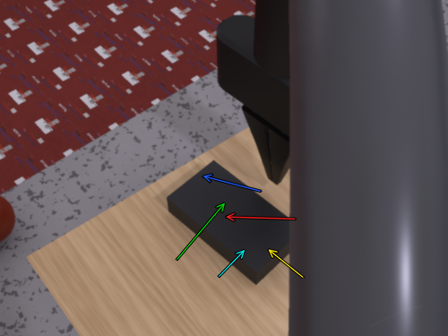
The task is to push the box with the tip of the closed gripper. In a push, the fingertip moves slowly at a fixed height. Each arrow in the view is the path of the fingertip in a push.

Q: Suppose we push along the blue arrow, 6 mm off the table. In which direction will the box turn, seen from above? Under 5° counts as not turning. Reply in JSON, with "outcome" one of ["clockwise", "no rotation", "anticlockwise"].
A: {"outcome": "anticlockwise"}
